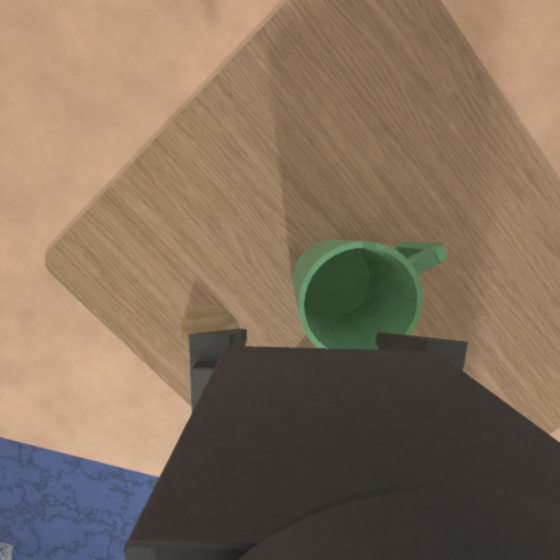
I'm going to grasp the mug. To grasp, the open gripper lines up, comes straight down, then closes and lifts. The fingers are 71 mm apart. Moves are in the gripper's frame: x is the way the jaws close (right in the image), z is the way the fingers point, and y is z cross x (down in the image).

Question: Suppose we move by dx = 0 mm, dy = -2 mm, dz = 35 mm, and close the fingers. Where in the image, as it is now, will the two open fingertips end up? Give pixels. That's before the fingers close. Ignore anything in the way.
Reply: (254, 311) and (357, 314)

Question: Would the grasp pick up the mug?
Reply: Yes

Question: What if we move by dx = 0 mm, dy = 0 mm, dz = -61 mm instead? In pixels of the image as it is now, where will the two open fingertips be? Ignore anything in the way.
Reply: (219, 415) and (453, 421)

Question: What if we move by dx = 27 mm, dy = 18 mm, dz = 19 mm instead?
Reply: (293, 351) and (404, 354)

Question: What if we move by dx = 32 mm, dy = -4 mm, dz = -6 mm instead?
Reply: (306, 333) and (441, 337)

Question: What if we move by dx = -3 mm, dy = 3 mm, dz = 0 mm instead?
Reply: (240, 340) and (368, 344)
